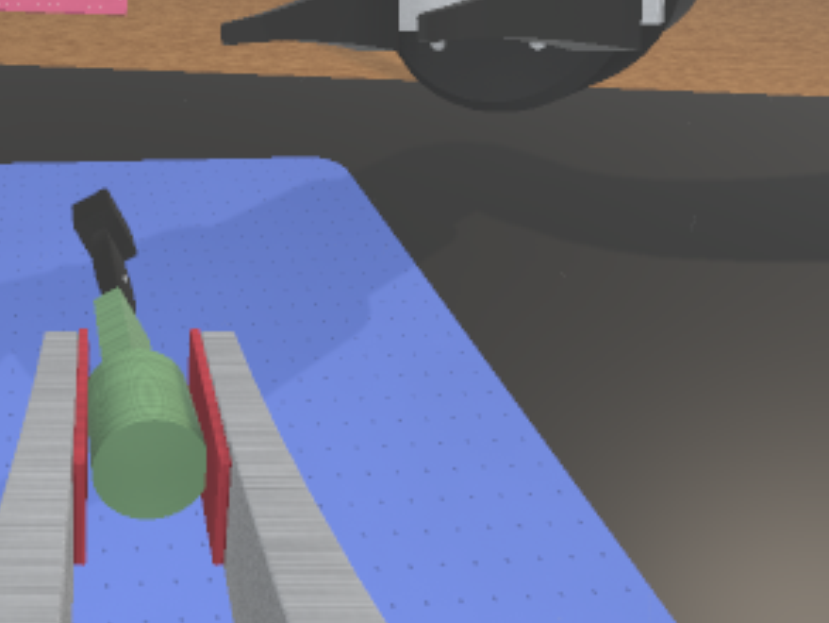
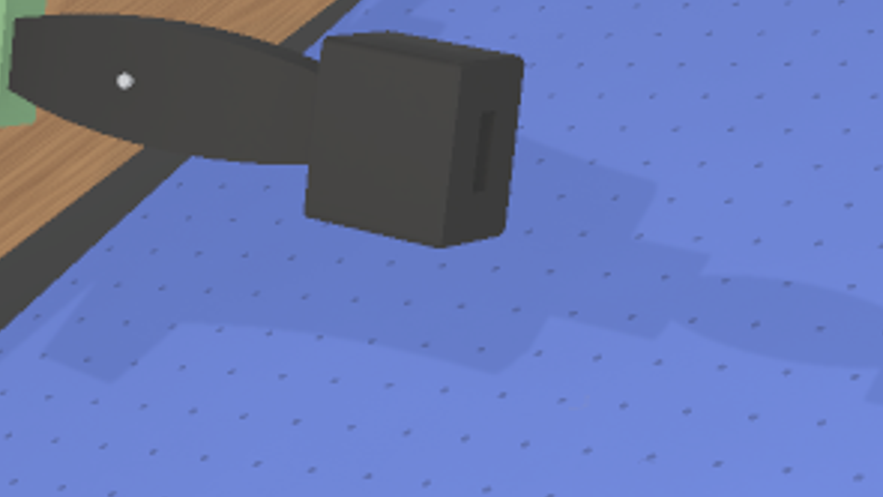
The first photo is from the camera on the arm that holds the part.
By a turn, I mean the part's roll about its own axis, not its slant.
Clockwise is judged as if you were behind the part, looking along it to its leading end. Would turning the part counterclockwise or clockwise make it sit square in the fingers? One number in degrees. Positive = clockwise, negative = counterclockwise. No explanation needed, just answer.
+28
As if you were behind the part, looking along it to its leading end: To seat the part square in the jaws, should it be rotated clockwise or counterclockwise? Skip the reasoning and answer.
Clockwise
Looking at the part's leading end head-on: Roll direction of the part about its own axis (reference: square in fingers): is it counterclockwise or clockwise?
Clockwise
